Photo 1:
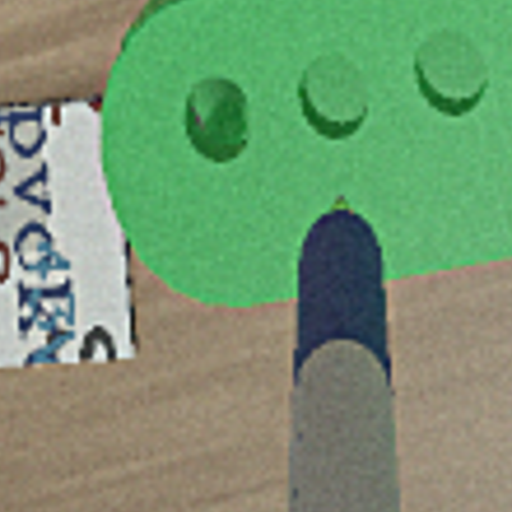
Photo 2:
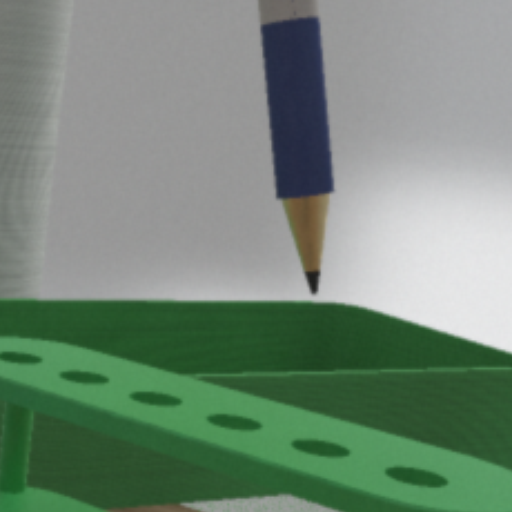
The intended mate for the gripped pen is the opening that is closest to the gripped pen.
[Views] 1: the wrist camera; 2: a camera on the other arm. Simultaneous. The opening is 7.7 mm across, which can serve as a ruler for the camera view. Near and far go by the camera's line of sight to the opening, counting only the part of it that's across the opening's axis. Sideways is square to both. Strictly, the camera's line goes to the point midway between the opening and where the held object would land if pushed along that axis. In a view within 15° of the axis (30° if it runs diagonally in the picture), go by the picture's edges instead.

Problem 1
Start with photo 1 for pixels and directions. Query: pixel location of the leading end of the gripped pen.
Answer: (340, 200)
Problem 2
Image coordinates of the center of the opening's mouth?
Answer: (333, 95)
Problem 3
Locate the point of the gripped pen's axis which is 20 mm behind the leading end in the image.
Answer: (341, 307)
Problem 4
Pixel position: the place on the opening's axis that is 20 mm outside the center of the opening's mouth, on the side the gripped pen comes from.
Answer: (293, 208)
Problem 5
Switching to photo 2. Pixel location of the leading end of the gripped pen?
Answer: (314, 294)
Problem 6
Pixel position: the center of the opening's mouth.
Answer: (320, 448)
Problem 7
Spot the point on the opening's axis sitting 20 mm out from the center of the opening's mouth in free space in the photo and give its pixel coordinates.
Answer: (345, 297)
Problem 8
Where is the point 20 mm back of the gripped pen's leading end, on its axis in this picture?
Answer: (300, 138)
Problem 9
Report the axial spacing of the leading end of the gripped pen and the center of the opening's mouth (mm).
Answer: 19.5 mm
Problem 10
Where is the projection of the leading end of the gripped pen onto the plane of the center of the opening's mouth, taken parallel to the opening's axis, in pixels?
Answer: (291, 438)
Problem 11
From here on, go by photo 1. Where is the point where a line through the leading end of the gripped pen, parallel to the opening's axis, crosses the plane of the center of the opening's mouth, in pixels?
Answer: (373, 91)
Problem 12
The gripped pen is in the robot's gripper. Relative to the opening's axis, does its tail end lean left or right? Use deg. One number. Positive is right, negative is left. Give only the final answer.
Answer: 7
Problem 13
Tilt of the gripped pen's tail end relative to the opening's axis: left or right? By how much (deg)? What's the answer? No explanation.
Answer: right, 7°
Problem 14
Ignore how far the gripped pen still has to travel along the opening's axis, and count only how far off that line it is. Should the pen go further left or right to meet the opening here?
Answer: left
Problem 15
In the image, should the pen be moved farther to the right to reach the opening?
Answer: No
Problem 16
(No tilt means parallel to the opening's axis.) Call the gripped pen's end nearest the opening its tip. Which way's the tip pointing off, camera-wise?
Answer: Away from the camera.
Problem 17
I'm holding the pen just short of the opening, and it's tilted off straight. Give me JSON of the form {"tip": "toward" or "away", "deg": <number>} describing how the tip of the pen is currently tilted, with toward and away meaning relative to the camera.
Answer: {"tip": "away", "deg": 12}
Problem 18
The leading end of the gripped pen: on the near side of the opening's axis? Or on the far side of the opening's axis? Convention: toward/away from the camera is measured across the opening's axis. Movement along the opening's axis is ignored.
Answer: near side
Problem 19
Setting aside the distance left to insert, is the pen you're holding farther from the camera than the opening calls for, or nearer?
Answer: Nearer
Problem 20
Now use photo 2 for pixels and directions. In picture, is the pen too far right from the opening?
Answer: No
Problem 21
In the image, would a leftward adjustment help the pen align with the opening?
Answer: No
